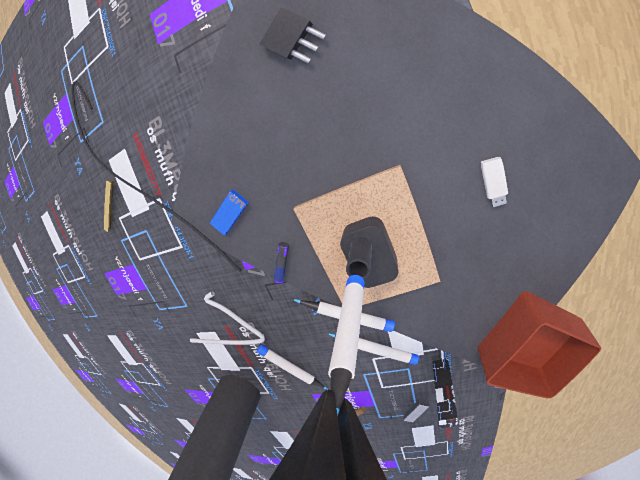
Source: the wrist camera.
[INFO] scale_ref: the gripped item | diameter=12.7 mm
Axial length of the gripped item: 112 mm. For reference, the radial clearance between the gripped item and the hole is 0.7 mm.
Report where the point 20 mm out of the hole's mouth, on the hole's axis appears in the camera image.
[355, 285]
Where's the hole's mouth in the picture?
[358, 270]
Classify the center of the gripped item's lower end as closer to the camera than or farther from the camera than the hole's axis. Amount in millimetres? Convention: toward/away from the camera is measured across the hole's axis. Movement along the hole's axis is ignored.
Farther, 5.1 mm
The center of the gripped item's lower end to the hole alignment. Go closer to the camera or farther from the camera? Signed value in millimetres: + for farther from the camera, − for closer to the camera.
-5.1
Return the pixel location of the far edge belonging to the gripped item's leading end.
[354, 287]
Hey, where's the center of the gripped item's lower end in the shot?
[355, 281]
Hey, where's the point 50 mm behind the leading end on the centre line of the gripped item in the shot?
[348, 328]
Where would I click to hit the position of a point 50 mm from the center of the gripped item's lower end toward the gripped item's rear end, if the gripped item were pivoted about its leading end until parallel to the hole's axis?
[348, 329]
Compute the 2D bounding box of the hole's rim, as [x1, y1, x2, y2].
[348, 261, 367, 278]
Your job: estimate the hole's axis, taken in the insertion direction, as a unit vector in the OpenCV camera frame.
[0.18, -0.43, 0.89]
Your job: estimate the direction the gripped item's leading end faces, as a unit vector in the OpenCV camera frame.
[0.18, -0.42, 0.89]
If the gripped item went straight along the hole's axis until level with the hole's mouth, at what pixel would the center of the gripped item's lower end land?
[356, 275]
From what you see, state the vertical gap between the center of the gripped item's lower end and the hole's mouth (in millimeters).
7.9 mm
